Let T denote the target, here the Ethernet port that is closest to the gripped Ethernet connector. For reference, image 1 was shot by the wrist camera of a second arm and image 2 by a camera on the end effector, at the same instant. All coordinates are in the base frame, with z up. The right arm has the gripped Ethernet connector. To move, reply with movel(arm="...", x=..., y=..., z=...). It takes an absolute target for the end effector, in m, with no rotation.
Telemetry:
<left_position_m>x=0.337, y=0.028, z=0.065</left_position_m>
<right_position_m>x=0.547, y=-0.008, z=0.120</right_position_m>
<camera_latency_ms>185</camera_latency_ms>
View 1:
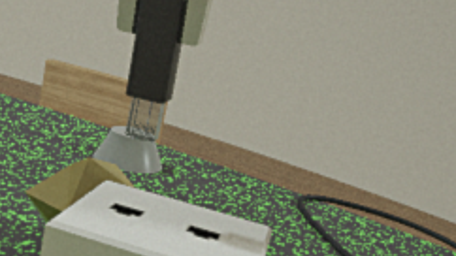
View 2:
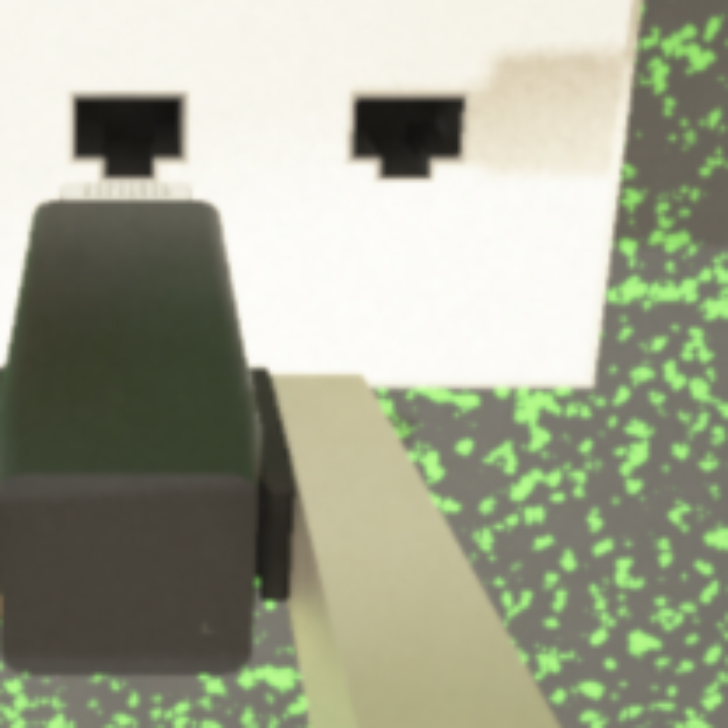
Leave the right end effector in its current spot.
movel(arm="right", x=0.547, y=-0.008, z=0.120)

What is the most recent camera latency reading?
185 ms
